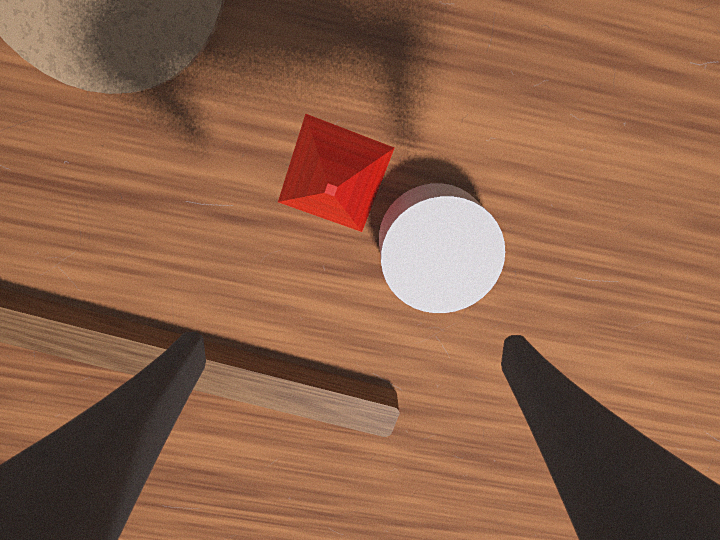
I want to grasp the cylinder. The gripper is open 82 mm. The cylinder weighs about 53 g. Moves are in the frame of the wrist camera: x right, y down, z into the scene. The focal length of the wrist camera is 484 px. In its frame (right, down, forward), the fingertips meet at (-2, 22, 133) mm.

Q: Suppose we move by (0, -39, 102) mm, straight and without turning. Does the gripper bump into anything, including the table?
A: Yes
